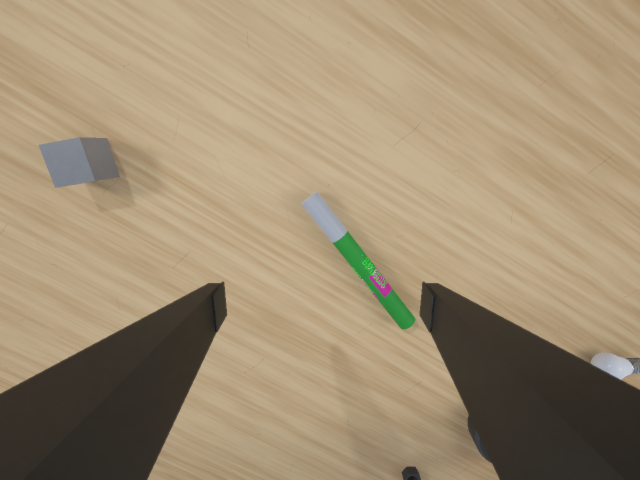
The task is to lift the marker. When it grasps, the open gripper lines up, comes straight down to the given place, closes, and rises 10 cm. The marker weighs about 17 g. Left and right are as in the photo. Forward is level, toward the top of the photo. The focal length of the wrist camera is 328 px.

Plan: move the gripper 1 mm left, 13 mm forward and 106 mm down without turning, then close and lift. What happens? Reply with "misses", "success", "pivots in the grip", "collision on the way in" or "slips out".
misses

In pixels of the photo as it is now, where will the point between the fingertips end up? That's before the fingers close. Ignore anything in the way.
(321, 221)

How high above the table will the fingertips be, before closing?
20 mm

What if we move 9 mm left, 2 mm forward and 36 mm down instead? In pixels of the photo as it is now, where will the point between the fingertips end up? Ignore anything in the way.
(306, 266)

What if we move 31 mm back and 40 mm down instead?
(322, 315)

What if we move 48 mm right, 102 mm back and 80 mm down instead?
(383, 370)

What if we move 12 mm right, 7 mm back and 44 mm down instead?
(343, 276)

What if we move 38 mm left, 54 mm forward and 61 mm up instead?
(171, 211)

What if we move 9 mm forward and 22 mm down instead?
(323, 263)

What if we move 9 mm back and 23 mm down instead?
(323, 295)

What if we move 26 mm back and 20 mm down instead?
(322, 325)
